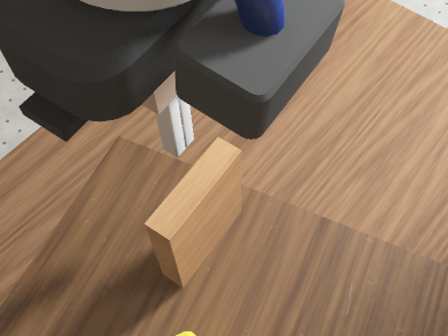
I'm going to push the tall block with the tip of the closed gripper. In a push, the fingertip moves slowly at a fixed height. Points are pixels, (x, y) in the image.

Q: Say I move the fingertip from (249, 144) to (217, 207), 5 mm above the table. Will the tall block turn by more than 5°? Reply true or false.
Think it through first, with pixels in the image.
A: In the image, it goes mostly down.
The center of mass is at (199, 216). Projected to the push's height, it's at (202, 238).
The push's line passes through the center of mass.
Pushing down, through the center of mass, slides it with almost no turn.
Answer: false
